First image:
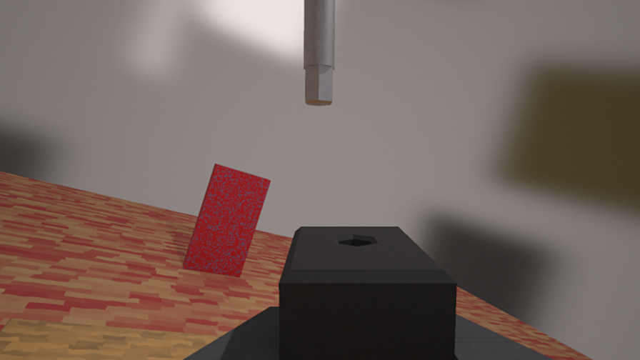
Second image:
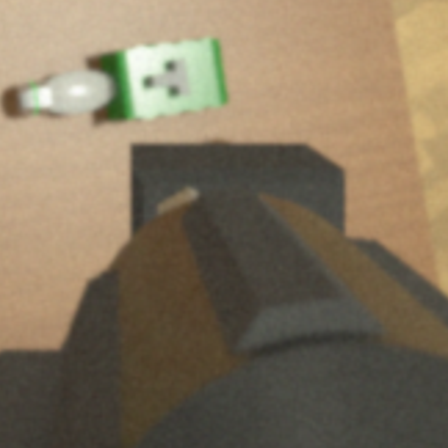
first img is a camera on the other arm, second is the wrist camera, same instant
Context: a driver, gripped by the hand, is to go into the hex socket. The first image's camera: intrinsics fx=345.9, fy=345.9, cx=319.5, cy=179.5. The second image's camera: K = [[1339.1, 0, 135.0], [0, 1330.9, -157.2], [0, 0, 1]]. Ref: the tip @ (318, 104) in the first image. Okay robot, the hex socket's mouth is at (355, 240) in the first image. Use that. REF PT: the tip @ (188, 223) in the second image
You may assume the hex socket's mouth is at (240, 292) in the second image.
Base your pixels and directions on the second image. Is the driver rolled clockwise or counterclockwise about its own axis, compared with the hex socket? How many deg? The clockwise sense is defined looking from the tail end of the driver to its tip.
0 degrees
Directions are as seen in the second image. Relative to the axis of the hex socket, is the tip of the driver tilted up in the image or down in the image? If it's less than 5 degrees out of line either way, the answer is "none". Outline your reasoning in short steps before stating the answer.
Tip at (188, 223)
50 mm back along its center line: (219, 302)
If it were straight, that would be at (214, 307)
The difference has a component of 5.2 px up in the image
At about 11.79 px/mm, that's 5.2 / 11.79 = 0.4 mm
Its tail end leans asin(0.4 / 50) = 0° that way
Answer: none
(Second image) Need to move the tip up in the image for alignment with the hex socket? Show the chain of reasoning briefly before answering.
Tip at (188, 223), hex socket at (240, 292)
Gap along the axis ≈ 35.7 mm
Pushed straight in, it lands at (177, 188)
Its miss has a component of 104.2 px up in the image
Scale that way ≈ 6.83 px/mm
Offset = 104.2 / 6.83 = 15.3 mm
Answer: no
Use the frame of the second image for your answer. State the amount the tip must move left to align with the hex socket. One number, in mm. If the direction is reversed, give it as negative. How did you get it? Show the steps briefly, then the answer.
Tip at (188, 223), hex socket at (240, 292)
Gap along the axis ≈ 35.7 mm
Pushed straight in, it lands at (177, 188)
Its miss has a component of 61.8 px left
Scale that way ≈ 6.66 px/mm
Offset = 61.8 / 6.66 = 9.3 mm
Answer: -9.3
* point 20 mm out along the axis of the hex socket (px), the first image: (356, 160)
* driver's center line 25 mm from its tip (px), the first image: (319, 14)
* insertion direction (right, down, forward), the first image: [0.00, 1.00, 0.08]
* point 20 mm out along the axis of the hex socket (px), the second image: (252, 321)
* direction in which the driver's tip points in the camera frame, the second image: [-0.02, 0.14, 0.99]
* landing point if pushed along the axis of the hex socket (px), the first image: (318, 226)
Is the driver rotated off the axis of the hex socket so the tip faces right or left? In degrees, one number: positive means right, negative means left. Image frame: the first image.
-1
